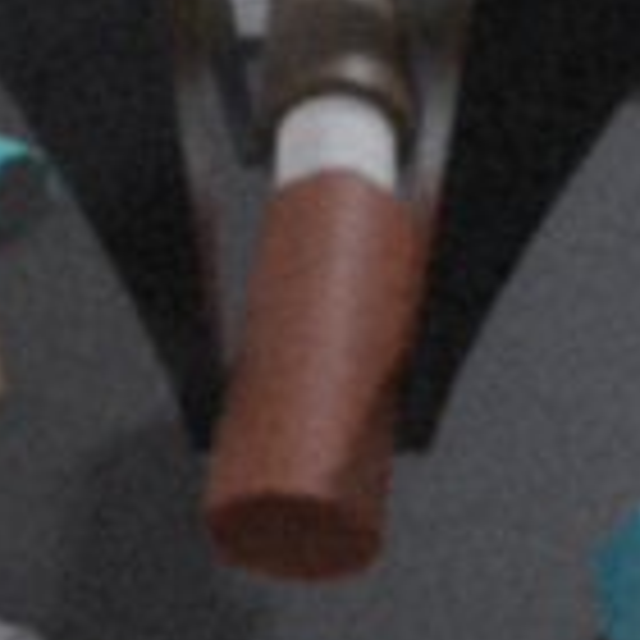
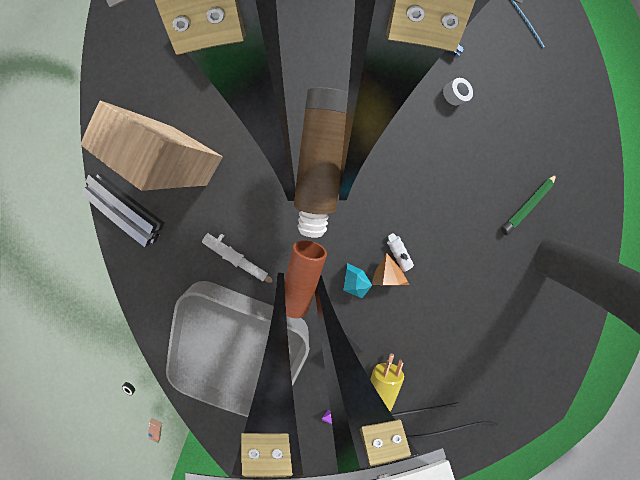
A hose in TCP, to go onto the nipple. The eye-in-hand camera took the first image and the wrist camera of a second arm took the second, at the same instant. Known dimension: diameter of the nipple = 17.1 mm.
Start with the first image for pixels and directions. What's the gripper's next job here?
Tilt the hose's tail end 6.3° right and 7.6° to the near side, pivoting on its leading end. Shift the hose 3.3 mm to the far side. Then slide it straight on.
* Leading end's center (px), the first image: (336, 225)
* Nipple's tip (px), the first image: (336, 204)
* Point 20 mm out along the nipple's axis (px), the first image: (336, 297)
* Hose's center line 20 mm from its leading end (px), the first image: (319, 341)
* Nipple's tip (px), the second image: (311, 232)
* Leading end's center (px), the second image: (310, 249)
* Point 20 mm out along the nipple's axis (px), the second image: (307, 263)
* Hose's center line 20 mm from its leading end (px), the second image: (302, 276)
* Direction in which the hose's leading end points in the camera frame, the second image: [0.25, -0.84, -0.47]
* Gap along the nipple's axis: 9.1 mm
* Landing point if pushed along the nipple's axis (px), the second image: (312, 235)
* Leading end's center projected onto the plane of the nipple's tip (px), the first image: (336, 185)
